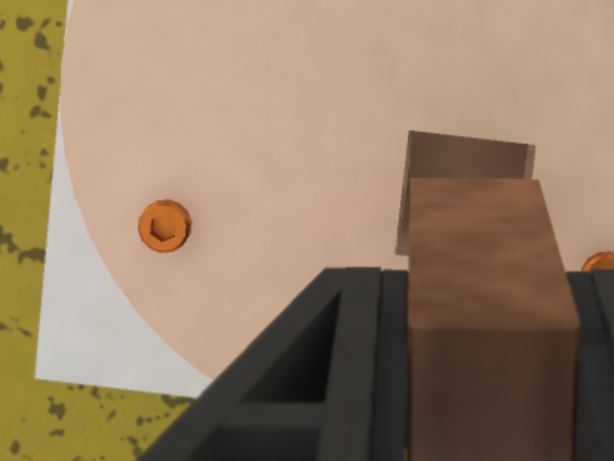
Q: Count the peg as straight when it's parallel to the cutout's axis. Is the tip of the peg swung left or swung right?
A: It's swung left.
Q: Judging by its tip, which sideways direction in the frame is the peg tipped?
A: Left
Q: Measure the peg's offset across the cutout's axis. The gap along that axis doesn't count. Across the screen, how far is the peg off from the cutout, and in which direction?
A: 0.9 mm to the right
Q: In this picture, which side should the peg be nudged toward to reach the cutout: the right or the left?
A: It should be nudged toward the left.
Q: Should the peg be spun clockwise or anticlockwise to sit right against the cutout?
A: clockwise
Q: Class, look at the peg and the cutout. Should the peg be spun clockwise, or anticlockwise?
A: clockwise
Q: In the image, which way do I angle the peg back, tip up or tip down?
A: Tip down
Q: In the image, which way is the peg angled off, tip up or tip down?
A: Tip up
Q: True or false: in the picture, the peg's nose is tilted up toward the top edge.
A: True
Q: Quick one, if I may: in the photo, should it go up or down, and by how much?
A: Up, 2.1 mm
